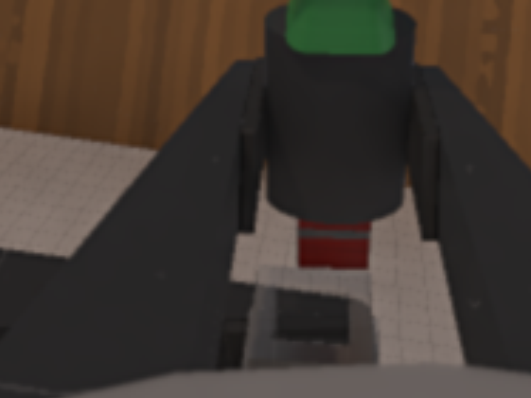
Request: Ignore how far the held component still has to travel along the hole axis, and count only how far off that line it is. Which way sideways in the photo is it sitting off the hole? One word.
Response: right

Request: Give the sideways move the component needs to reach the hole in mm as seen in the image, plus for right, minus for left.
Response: -2.6 mm

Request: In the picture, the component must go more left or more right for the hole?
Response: More left

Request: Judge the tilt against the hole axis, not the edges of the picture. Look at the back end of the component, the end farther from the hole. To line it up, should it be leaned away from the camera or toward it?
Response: Away

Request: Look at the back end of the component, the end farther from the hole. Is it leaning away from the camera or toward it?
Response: Toward it

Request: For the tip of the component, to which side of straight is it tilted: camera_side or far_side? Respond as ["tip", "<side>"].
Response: ["tip", "far_side"]

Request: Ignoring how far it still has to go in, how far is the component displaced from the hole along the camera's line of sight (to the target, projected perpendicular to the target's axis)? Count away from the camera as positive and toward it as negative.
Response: +4.3 mm

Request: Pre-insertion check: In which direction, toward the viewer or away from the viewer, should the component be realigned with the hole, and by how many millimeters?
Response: Toward the viewer, 4.3 mm
